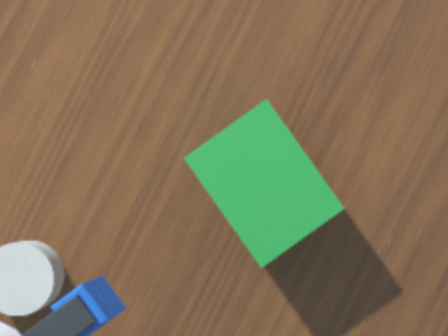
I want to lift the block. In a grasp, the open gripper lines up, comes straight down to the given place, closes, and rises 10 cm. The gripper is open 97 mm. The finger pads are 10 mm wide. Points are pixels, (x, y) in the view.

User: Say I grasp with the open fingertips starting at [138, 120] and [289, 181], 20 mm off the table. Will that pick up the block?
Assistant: No.
